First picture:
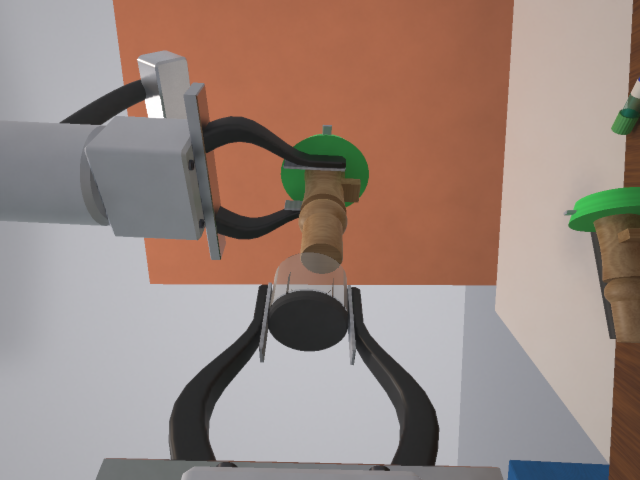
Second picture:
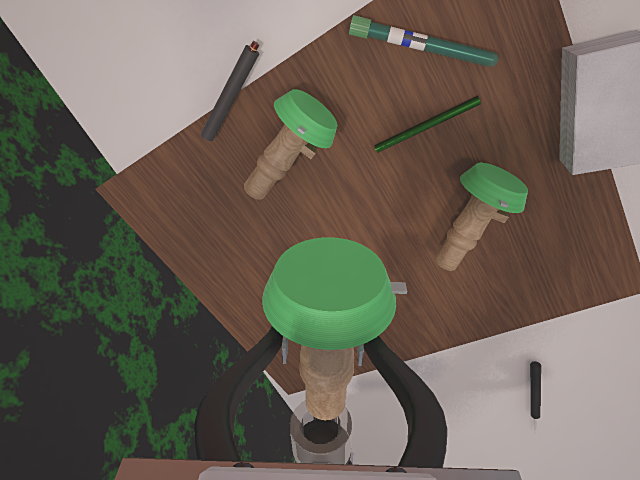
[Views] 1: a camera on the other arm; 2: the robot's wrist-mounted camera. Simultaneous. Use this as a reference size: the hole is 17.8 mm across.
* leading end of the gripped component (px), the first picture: (321, 259)
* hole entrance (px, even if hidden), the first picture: (310, 279)
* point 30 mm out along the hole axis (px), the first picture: (314, 234)
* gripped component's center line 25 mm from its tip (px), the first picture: (322, 222)
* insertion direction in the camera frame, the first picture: [-0.03, 0.60, -0.80]
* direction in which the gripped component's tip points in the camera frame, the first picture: [-0.03, 0.63, -0.77]
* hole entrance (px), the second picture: (320, 423)
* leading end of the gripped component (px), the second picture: (325, 402)
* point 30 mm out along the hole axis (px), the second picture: (319, 383)
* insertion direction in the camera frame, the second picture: [0.03, 0.80, 0.60]
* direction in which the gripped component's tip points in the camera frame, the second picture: [-0.01, 0.80, 0.60]
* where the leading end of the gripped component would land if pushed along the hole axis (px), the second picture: (325, 415)
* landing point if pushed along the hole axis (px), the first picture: (320, 276)
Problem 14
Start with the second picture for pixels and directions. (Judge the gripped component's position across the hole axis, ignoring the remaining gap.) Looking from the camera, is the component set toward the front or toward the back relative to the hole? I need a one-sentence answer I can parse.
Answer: It is set toward the back.
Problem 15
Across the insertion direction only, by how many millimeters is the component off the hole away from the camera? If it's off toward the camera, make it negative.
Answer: +3.7 mm
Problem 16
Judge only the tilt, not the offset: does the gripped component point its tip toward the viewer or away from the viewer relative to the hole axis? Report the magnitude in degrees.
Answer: 0°
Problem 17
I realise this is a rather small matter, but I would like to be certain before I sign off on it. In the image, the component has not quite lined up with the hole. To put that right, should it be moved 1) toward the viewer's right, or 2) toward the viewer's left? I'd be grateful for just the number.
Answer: 2
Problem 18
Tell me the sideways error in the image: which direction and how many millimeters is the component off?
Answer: Right, 2.4 mm
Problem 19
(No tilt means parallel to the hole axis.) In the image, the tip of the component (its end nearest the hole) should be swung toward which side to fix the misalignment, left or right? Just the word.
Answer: right
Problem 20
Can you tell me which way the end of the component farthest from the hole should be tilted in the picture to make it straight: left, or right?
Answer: Left
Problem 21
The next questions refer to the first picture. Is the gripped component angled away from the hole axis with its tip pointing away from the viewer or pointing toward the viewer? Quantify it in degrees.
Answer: 2° away
